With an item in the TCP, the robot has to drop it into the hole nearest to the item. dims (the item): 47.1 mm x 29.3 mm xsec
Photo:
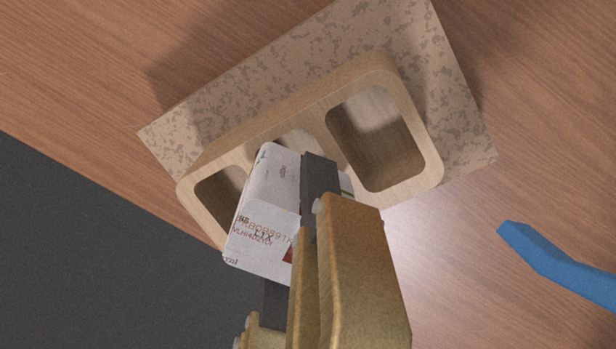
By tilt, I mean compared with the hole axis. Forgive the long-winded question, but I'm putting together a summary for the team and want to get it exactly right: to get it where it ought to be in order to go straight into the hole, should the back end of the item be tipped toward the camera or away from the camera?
Away
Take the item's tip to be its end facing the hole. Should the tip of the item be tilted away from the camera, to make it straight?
No
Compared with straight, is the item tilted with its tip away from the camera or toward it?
It's tilted with its tip away from the camera.
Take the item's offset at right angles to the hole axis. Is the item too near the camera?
Yes
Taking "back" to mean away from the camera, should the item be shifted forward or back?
back
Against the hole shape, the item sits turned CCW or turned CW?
CCW
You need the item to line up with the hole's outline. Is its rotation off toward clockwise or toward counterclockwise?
It's off toward counterclockwise.
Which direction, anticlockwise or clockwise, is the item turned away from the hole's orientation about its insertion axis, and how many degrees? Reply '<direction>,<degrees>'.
anticlockwise,34
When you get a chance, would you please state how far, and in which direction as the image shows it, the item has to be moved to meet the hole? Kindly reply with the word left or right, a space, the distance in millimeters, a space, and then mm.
right 2.3 mm
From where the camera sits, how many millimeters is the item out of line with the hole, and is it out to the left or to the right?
2.3 mm, to the left
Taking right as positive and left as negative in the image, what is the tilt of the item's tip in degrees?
-5°
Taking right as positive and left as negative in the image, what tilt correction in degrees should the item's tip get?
5°
